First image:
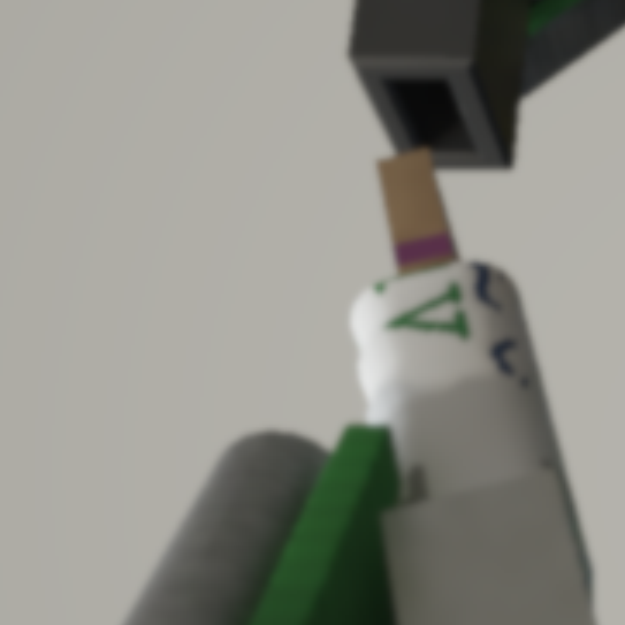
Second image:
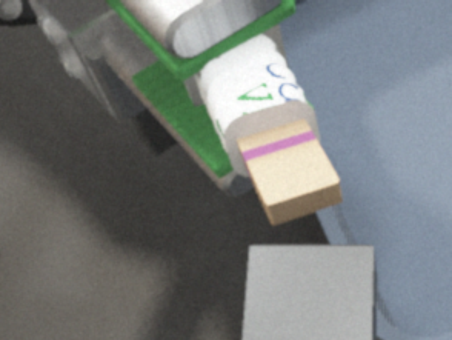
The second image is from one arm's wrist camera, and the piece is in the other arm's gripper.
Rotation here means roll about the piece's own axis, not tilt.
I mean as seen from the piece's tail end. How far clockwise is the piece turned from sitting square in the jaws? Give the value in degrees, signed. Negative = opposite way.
-2

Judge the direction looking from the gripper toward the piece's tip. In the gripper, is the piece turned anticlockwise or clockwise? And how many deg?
2° anticlockwise
